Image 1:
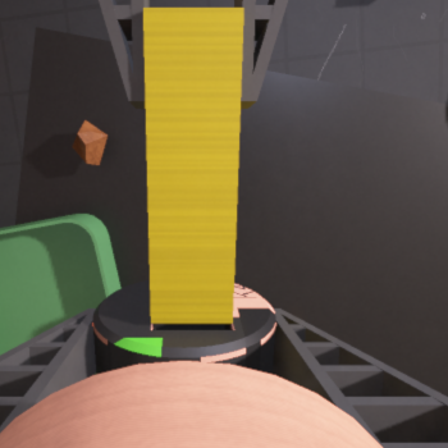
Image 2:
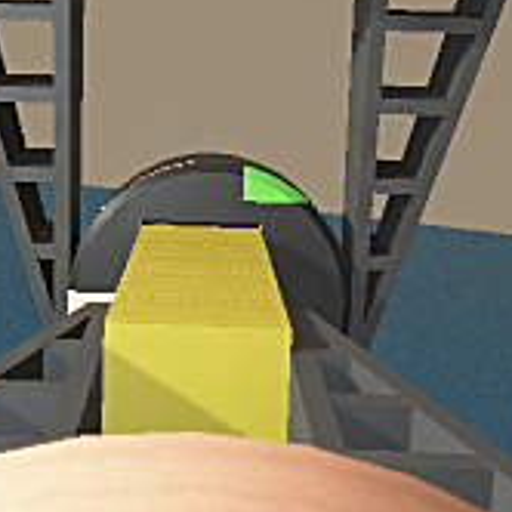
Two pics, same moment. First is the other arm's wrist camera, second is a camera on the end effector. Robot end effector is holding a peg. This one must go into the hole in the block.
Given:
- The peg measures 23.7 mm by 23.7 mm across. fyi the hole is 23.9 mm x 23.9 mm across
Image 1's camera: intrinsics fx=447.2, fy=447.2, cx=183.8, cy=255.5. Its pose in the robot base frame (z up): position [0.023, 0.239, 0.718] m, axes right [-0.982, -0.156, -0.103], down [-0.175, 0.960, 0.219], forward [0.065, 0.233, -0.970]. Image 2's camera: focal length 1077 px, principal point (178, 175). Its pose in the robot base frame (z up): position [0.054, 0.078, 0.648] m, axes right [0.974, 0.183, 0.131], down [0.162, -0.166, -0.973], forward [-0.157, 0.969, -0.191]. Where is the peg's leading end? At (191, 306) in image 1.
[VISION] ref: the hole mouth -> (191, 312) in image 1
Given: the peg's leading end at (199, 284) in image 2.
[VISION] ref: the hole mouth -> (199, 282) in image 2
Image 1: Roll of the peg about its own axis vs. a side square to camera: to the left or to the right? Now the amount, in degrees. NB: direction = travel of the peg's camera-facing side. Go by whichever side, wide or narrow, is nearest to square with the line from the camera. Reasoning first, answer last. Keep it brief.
Across its leading end, its midline runs from (153, 306) to (228, 306)
Square to the camera, that would run from (153, 306) to (229, 306)
So it's rolled about 1° to the right
Answer: Right, 1°
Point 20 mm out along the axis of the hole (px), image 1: (191, 251)
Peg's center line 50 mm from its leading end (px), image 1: (192, 142)
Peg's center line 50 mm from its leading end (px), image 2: (196, 350)
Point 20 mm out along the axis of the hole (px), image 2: (198, 304)
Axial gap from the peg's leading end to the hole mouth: 2.0 mm
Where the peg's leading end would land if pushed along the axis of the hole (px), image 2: (199, 282)
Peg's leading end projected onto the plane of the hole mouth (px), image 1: (191, 312)
